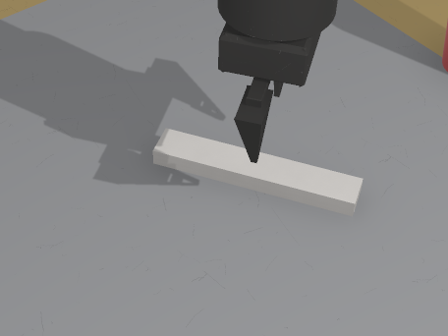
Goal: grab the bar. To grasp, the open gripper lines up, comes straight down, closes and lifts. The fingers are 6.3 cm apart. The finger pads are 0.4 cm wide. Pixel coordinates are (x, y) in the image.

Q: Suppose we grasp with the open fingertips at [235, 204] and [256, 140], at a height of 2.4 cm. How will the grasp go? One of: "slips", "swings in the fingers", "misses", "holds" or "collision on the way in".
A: misses
